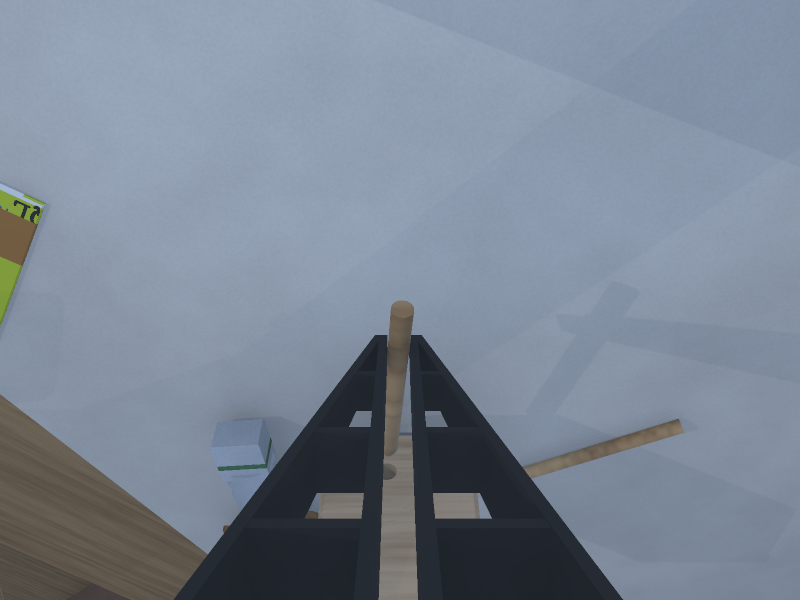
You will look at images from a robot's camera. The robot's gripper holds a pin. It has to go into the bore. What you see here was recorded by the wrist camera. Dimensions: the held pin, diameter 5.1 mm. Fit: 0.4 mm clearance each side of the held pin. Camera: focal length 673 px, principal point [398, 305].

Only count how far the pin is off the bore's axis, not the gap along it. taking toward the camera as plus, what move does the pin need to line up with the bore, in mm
+2.0 mm
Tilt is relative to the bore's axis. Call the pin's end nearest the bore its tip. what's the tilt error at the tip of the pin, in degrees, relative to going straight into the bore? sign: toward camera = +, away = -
-9°
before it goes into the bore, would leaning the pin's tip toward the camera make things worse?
no
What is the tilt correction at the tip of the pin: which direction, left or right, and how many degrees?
Right, 3°
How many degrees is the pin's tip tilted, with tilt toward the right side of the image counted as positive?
-3°
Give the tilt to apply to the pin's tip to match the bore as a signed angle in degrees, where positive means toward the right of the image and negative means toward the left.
+3°
